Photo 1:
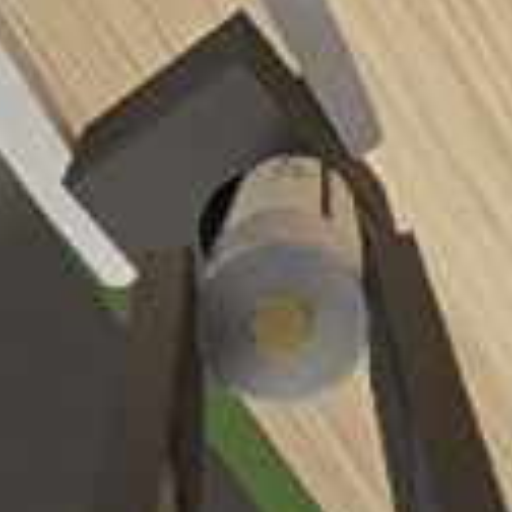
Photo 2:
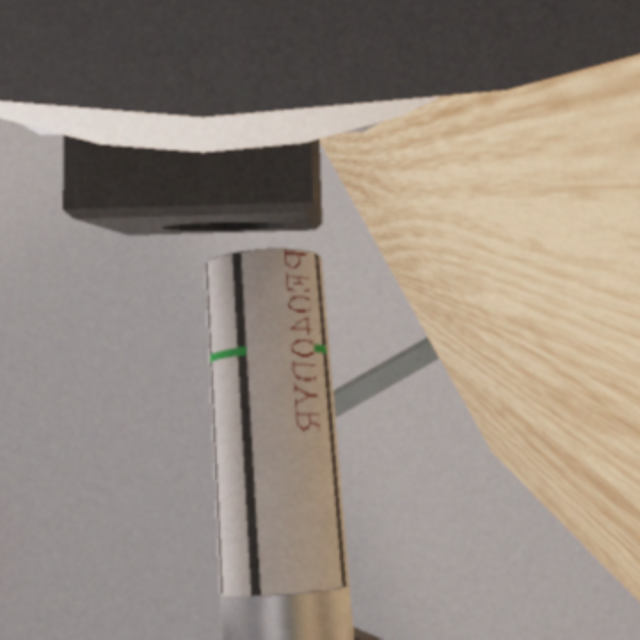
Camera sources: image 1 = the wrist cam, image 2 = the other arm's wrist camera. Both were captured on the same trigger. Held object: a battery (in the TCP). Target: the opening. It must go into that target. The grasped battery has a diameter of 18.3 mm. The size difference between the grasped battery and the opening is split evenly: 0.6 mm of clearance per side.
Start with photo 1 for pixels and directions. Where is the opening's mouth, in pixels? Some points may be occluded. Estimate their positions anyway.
(263, 231)
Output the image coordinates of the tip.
(293, 216)
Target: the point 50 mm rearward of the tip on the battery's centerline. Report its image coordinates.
(284, 290)
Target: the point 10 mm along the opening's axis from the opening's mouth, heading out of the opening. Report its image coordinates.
(264, 255)
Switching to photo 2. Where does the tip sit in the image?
(263, 260)
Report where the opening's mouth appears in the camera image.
(224, 226)
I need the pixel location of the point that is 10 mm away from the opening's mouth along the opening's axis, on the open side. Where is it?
(225, 291)
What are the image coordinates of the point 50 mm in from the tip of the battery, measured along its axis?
(286, 612)
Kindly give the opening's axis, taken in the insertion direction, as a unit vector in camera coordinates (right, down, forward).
[-0.02, -0.98, 0.19]
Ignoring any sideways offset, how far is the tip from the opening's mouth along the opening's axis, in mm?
5.4 mm
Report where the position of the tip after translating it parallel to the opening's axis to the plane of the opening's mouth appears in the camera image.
(262, 225)
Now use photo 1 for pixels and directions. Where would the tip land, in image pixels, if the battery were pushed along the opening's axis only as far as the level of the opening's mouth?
(292, 204)
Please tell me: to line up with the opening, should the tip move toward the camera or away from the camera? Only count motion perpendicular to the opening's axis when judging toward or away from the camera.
away
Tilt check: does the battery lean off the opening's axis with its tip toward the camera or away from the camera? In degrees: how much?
away, 9.8 degrees
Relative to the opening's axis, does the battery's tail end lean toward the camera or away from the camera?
toward
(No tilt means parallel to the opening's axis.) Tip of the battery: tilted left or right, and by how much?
Right by 2.5°
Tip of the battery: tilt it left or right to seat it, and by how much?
Left by 2.5°
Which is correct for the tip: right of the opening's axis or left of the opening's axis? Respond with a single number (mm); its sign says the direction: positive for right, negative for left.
4.7
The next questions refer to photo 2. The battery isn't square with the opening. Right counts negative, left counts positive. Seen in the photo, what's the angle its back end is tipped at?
-2.3°
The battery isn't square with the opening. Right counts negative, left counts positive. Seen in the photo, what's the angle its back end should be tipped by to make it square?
2.3°
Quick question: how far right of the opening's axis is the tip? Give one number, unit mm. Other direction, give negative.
6.0
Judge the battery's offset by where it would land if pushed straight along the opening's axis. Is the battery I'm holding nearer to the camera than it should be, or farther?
It's nearer than it should be.
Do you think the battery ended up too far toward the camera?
Yes
